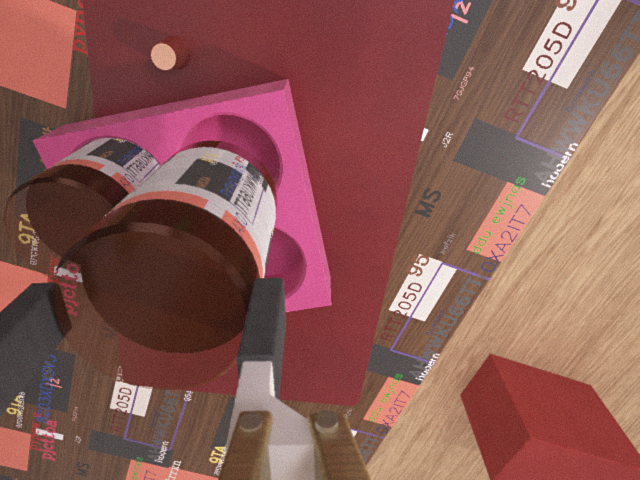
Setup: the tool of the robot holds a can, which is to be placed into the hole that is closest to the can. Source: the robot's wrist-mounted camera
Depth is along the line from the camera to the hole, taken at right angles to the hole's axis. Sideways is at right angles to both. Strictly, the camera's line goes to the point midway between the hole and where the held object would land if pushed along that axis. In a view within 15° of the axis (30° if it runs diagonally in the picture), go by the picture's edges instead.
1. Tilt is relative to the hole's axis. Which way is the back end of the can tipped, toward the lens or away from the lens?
Toward the lens
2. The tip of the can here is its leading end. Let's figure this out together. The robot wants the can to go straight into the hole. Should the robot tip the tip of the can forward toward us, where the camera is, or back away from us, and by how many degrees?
Forward toward us, 3 degrees.
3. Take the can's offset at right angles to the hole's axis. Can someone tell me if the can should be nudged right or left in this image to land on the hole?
It should be nudged left.
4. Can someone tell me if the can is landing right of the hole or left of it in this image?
It's landing right of it.
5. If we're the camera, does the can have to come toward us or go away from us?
away from us
